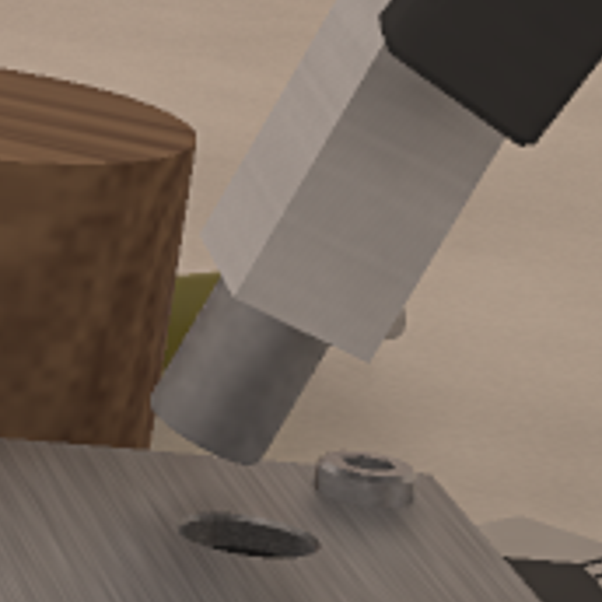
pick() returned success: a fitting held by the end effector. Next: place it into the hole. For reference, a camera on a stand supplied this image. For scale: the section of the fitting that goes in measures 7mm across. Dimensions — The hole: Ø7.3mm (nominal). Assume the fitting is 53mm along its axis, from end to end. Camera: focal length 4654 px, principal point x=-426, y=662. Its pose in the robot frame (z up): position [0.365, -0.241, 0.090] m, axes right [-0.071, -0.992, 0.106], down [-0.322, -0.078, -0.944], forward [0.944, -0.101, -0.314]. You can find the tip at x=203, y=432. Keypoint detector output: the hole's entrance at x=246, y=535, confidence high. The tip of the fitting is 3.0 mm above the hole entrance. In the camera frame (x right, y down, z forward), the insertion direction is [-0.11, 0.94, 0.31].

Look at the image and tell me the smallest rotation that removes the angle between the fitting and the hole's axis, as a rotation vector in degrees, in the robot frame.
[-21, 5, 0]
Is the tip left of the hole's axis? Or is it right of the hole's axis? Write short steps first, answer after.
Tip at x=203, y=432, hole at x=246, y=535
Gap along the axis ≈ 3.0 mm
Pushed straight in, it lands at x=194, y=484
Its miss has a component of 59.1 px left
Scale that way ≈ 18.68 px/mm
Offset = 59.1 / 18.68 = 3.2 mm
Final answer: left
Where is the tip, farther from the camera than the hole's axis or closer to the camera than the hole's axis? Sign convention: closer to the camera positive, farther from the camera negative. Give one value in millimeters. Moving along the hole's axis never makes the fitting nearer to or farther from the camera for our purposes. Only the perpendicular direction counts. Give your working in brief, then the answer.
Tip at x=203, y=432, hole at x=246, y=535
Gap along the axis ≈ 3.0 mm
Pushed straight in, it lands at x=194, y=484
Its miss has a component of 42.0 px farther from the camera
Scale that way ≈ 4.92 px/mm
Offset = 42.0 / 4.92 = 8.5 mm
Final answer: -8.5
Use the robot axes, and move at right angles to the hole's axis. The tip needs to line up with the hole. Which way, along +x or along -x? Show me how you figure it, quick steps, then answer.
Move right ≈ 3.2 mm, along [-0.24, -0.97, 0.00]
Move farther from the camera ≈ -8.5 mm, along [0.97, -0.24, 0.00]
x: 3.2 × -0.24 + -8.5 × 0.97 = -9.0 mm
Final answer: -x
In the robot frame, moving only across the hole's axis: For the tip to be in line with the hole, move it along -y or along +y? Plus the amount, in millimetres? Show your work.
Move right ≈ 3.2 mm, along [-0.24, -0.97, 0.00]
Move farther from the camera ≈ -8.5 mm, along [0.97, -0.24, 0.00]
y: 3.2 × -0.97 + -8.5 × -0.24 = -1.1 mm
Final answer: 1.1 mm -y
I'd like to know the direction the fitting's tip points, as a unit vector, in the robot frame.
[0.08, 0.35, -0.93]
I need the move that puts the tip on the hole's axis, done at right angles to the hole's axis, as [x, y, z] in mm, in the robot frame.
[-9.0, -1.0, 0.0]
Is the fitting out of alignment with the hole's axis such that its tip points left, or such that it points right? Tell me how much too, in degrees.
21° left
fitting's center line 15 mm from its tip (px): x=342, y=197
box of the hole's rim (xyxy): [178, 514, 314, 556]
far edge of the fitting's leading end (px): x=205, y=417
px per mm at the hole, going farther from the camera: 5.1
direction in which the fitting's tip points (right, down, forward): [-0.45, 0.83, 0.33]
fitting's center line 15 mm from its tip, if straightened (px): x=244, y=164
